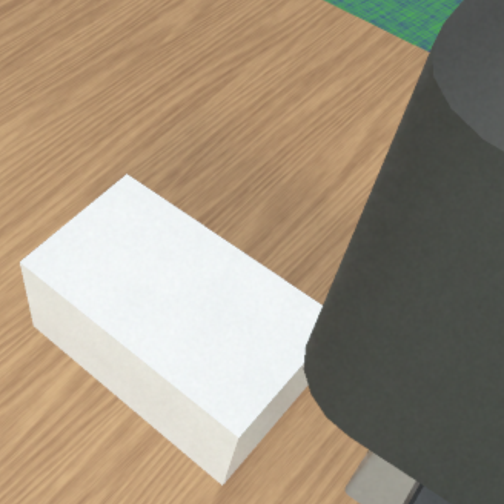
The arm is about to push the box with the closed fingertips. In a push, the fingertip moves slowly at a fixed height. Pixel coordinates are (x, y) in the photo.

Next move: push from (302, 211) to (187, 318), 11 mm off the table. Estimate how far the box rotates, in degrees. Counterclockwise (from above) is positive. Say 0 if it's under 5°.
0
